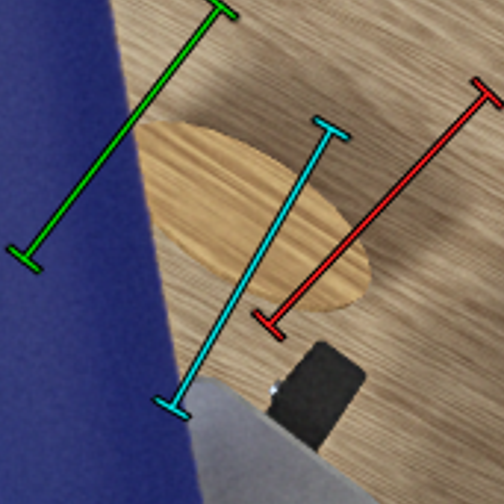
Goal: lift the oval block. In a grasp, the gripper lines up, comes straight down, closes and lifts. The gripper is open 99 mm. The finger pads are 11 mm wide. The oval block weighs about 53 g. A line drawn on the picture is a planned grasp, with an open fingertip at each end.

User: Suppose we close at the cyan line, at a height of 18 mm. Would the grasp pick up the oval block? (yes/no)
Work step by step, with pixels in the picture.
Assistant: Open fingertips: (171, 408) and (331, 128)
Way in: clear.
The fingers overlap it by 18 mm from their tips.
Width at the pads: 35 mm
Once gripped, the pads press on it about 5° from head-on.
Weight: about 53 g
Center of mass: (244, 219), 10 mm horizontally from the middle of where it's gripped
The pads can hold that.
Answer: yes
